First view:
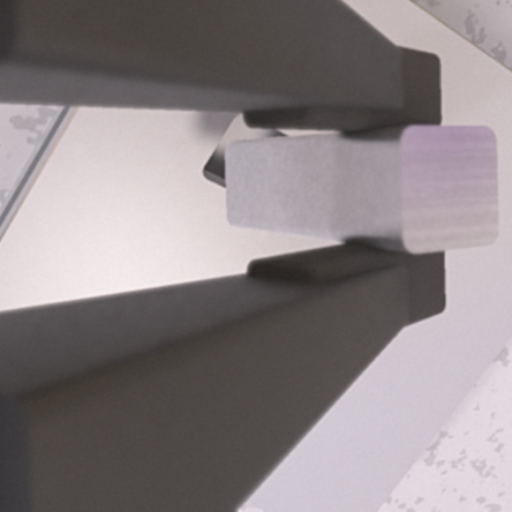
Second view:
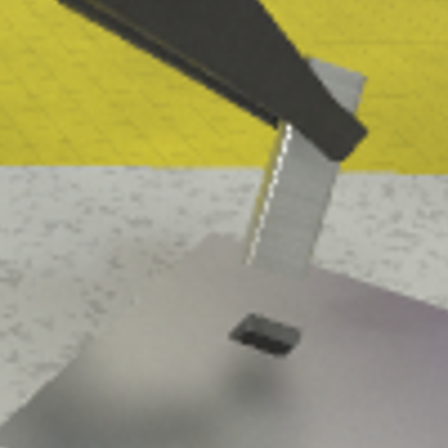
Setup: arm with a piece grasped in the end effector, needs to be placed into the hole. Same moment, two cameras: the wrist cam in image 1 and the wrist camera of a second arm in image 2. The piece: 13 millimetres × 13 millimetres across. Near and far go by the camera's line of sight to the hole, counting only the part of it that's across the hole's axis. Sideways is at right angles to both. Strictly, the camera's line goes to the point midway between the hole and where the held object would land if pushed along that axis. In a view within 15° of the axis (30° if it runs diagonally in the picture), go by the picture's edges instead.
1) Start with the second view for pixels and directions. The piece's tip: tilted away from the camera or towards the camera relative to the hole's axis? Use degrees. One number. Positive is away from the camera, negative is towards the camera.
-26
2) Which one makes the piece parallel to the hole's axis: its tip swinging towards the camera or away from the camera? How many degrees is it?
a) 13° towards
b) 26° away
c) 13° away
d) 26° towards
b
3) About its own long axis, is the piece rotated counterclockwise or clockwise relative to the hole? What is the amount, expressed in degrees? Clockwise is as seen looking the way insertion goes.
counterclockwise, 26°
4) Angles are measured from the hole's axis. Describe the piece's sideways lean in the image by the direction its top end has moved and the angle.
Right, 8°
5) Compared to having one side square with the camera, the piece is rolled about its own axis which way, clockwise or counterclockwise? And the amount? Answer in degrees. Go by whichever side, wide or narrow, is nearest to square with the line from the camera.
Unclear from this view: somewhere between 12° clockwise and 22° counterclockwise. I'd look again from closer, or from another side.
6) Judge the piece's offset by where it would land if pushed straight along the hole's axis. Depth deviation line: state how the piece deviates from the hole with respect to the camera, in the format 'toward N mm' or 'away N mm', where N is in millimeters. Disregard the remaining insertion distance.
away 2.0 mm
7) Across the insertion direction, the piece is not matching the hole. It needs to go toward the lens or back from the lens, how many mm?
Toward the lens, 2.0 mm.
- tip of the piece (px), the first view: x=265, y=182
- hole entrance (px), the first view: x=252, y=159
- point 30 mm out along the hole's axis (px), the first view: x=297, y=248
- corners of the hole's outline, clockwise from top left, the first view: x=239, y=109, x=304, y=144, x=263, y=206, x=198, y=175
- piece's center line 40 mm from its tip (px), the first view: x=427, y=187
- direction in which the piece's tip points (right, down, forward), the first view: [-0.53, 0.01, 0.85]
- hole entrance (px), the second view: x=267, y=335
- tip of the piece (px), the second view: x=270, y=271
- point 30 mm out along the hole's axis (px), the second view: x=287, y=206
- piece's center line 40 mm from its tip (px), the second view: x=326, y=86
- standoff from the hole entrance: 13.9 mm
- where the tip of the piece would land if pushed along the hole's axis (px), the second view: x=260, y=329
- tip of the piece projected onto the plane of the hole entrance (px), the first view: x=247, y=147
